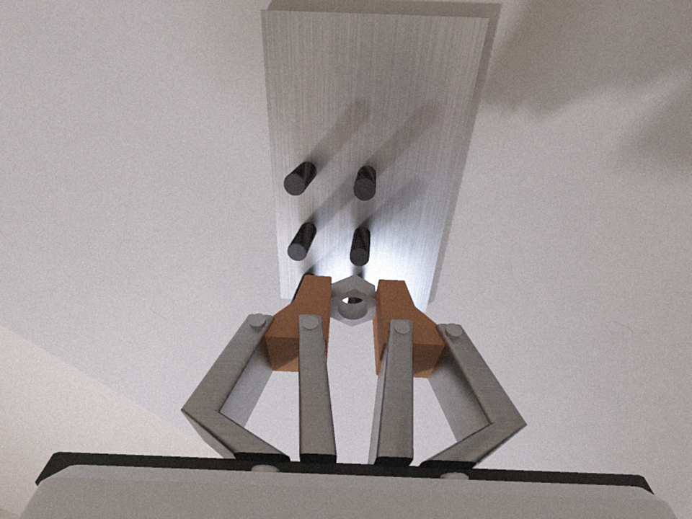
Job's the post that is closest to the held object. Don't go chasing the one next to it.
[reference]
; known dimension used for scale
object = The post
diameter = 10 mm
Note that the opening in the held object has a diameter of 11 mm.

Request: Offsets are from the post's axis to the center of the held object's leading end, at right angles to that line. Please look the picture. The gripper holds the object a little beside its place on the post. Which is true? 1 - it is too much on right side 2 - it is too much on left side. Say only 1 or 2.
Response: 2

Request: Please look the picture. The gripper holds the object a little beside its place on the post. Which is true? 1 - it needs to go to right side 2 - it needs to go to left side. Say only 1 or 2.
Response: 1

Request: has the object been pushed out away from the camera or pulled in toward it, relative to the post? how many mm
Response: pulled in toward the camera, 2.8 mm

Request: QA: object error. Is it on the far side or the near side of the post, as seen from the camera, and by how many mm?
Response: Near side, 2.8 mm

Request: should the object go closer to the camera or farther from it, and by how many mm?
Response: farther from the camera, 2.8 mm

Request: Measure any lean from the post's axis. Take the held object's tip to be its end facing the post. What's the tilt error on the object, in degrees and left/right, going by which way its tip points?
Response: 5° left

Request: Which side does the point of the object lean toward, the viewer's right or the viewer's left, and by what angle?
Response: The viewer's left, 5°

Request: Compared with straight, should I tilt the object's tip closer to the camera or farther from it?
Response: Farther from the camera.

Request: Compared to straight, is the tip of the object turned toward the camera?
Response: Yes

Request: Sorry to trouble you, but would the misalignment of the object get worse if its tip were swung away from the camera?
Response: No
